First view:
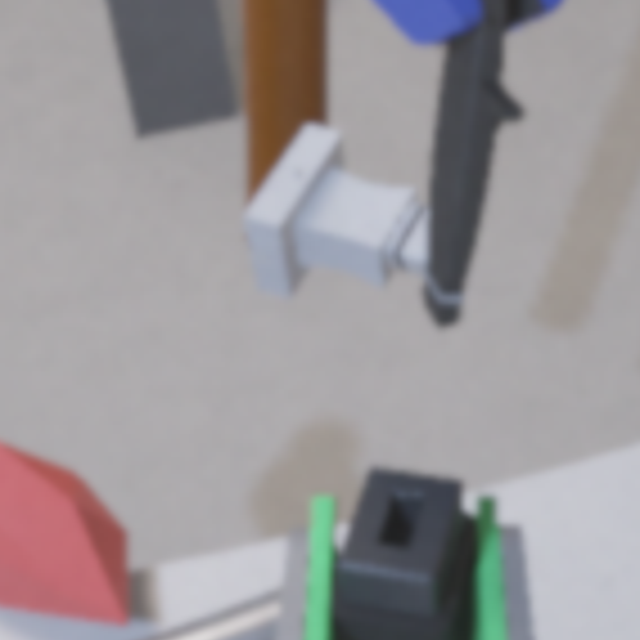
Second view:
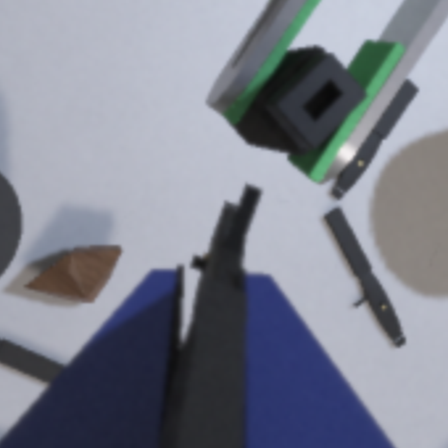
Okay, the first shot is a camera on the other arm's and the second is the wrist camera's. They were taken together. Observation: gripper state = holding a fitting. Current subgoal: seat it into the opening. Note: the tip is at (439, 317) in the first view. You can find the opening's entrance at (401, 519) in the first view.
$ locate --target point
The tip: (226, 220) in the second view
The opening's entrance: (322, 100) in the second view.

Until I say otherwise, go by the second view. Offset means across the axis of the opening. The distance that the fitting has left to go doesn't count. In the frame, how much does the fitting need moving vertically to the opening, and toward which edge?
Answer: 21 mm, toward the top edge

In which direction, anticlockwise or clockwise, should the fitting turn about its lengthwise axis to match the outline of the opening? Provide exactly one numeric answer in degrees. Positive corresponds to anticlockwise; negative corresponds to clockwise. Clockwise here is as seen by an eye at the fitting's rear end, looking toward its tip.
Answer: -29

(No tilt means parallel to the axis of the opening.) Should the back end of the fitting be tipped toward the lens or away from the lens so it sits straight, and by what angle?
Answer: Away from the lens, 13°

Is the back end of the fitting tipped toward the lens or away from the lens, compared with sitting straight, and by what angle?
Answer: Toward the lens, 13°

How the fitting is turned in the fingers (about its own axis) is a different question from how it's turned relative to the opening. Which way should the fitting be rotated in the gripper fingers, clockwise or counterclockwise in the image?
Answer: Counterclockwise

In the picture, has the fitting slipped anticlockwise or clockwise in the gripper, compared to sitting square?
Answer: clockwise

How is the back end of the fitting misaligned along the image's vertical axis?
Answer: Tilted down

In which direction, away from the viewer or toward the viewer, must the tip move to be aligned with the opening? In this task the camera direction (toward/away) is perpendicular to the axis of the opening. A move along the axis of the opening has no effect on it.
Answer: away

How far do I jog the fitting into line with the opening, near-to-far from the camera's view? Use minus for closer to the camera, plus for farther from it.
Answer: +13 mm
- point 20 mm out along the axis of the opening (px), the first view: (393, 387)
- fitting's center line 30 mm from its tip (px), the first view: (473, 62)
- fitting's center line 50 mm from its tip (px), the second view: (207, 365)
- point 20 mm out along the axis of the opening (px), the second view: (369, 101)
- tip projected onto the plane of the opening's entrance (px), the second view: (219, 216)
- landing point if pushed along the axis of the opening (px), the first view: (440, 346)

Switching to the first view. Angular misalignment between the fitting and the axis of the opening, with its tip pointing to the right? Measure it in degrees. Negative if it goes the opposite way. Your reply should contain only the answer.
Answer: -9
